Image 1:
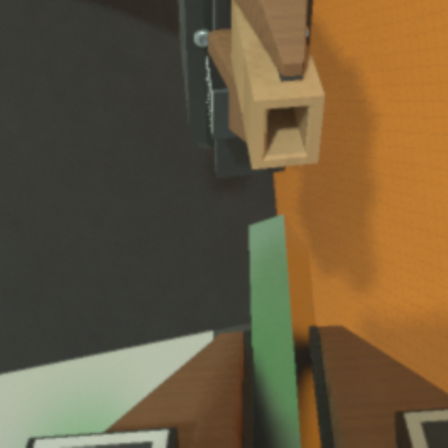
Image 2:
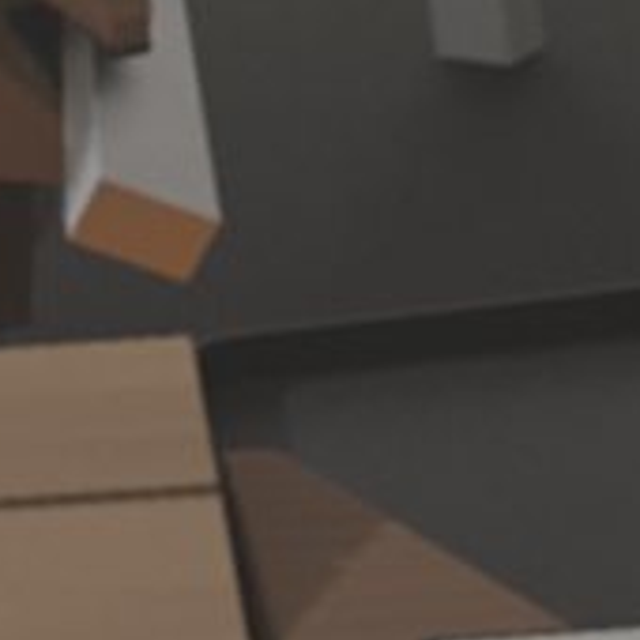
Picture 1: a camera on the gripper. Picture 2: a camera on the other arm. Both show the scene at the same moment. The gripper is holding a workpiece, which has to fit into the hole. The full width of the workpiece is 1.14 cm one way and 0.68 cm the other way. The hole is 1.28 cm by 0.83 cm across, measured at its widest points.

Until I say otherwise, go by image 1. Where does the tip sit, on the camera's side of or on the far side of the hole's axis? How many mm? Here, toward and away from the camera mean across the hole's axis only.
Far side, 6 mm
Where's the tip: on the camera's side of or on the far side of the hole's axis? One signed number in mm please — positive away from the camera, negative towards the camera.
6
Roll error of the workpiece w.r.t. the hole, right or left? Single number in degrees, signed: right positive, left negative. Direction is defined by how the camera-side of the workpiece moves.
-27
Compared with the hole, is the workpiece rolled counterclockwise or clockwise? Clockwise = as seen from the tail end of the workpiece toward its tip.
Counterclockwise
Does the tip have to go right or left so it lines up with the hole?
Right
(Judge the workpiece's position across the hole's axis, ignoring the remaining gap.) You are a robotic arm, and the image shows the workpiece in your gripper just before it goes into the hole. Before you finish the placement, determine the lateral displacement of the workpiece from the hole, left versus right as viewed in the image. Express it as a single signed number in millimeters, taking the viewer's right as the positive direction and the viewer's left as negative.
-6 mm
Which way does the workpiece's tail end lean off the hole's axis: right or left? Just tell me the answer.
Left
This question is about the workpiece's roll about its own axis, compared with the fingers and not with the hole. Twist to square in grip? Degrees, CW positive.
+22°
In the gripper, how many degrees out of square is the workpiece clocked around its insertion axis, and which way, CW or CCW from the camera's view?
22° CCW
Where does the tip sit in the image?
(279, 237)
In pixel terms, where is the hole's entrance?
(287, 133)
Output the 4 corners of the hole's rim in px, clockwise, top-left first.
(268, 111), (309, 107), (305, 154), (266, 158)
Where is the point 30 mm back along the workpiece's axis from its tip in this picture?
(289, 401)
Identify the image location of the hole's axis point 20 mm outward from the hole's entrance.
(307, 210)
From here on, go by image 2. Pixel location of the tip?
(143, 230)
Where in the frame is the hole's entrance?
(70, 426)
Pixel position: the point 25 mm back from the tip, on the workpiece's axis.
(129, 78)
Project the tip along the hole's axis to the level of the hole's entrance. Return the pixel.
(164, 364)
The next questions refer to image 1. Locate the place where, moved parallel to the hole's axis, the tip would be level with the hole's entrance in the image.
(263, 161)
